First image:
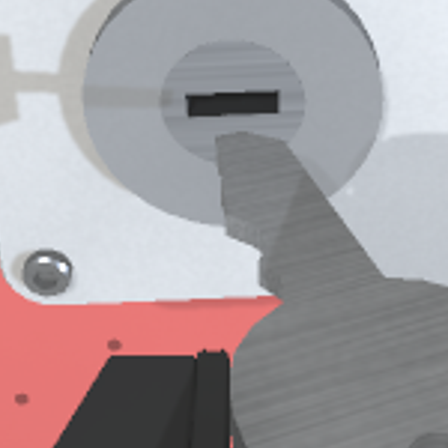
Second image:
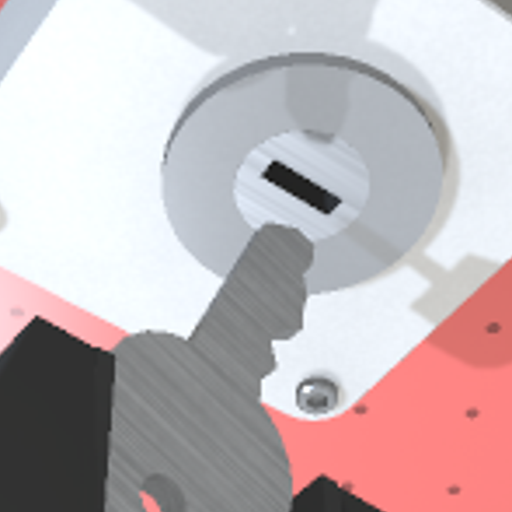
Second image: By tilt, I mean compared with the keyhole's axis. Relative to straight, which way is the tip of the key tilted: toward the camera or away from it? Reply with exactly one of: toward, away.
away
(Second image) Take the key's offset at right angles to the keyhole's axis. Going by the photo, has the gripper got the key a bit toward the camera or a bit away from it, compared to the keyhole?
A bit away from the camera, 1 mm.
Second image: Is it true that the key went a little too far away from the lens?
Yes
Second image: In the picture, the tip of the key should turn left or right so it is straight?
left
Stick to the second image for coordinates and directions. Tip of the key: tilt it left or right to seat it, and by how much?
Left by 19.5°
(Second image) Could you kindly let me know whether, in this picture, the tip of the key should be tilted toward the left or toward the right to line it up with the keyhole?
The tip should be tilted toward the left.
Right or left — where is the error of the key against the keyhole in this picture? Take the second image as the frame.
Left
